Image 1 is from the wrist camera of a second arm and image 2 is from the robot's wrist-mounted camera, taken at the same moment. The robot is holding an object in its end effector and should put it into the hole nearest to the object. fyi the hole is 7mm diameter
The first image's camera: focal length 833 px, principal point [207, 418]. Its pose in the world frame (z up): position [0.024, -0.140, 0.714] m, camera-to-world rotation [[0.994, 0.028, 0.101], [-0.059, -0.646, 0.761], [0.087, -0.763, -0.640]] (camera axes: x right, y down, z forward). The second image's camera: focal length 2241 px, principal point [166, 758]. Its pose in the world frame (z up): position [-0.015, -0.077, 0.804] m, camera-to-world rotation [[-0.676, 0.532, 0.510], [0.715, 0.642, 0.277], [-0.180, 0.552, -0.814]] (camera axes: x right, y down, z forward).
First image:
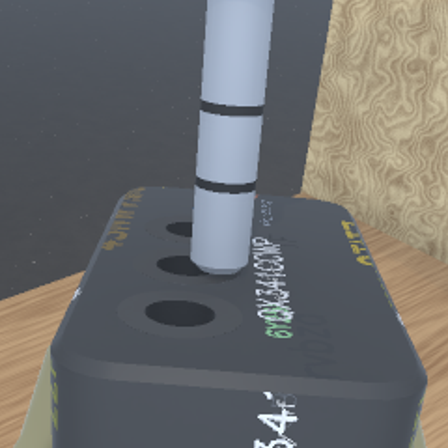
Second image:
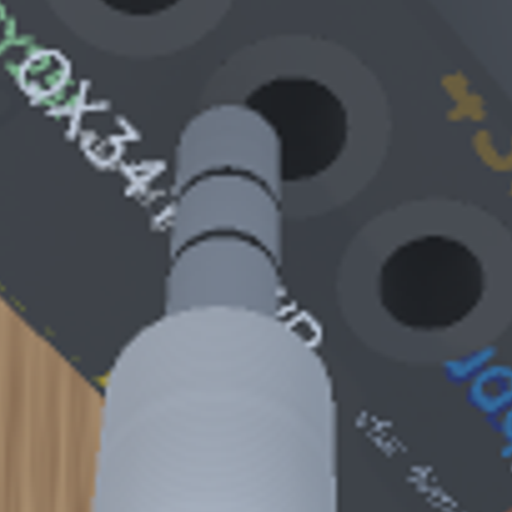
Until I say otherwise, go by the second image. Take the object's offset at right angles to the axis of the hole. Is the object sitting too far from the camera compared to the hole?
Yes
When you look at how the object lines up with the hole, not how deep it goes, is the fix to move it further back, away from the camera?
No
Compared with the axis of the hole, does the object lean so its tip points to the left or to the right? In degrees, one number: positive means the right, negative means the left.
0.0
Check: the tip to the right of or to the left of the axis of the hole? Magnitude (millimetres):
4 mm left
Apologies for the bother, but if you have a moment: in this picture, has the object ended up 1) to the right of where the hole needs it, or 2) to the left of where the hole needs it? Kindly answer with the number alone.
2
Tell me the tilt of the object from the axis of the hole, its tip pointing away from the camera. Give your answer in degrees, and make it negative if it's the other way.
0.0
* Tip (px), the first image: [218, 267]
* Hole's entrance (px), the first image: [187, 265]
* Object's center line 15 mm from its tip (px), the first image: [230, 126]
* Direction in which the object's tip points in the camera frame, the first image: [-0.07, 0.87, 0.48]
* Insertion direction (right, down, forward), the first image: [-0.07, 0.87, 0.48]
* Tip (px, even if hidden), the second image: [229, 146]
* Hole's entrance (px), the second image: [292, 129]
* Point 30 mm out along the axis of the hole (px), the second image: [293, 386]
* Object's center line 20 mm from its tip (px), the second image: [222, 309]
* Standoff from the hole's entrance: 1 mm
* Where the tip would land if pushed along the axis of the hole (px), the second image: [229, 141]
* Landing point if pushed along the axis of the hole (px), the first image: [218, 273]
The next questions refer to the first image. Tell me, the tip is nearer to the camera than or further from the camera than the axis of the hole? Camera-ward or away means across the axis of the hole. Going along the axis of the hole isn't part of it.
Nearer
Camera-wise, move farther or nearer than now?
Farther
